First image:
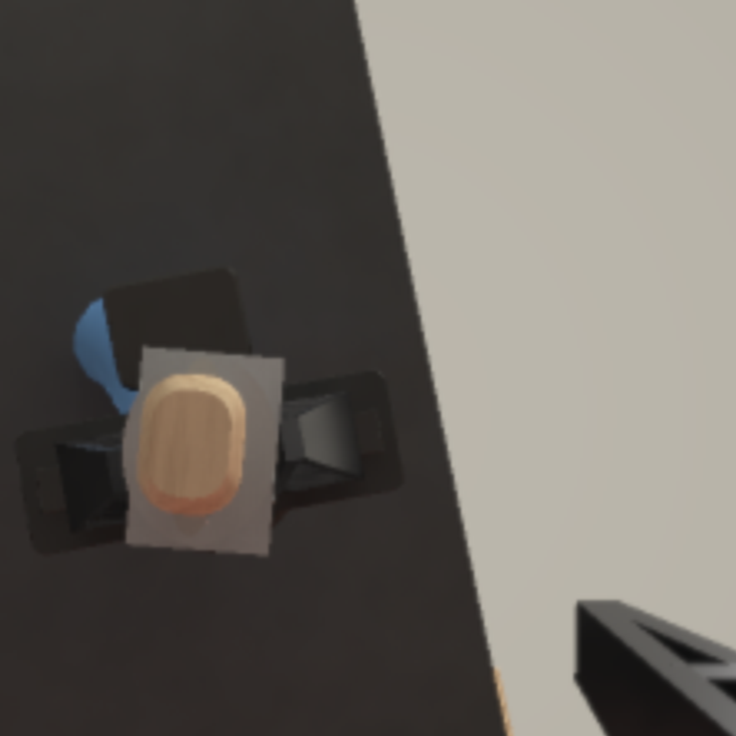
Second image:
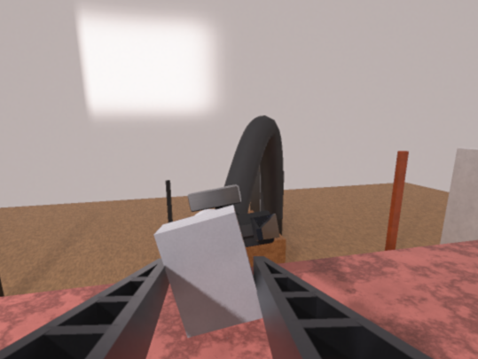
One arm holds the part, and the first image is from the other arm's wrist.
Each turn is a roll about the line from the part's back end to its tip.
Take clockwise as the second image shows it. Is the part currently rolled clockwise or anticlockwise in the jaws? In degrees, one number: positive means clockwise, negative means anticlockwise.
-15.0

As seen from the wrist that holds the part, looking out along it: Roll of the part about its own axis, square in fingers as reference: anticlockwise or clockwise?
Anticlockwise

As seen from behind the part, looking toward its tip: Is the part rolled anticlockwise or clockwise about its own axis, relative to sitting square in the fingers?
Anticlockwise
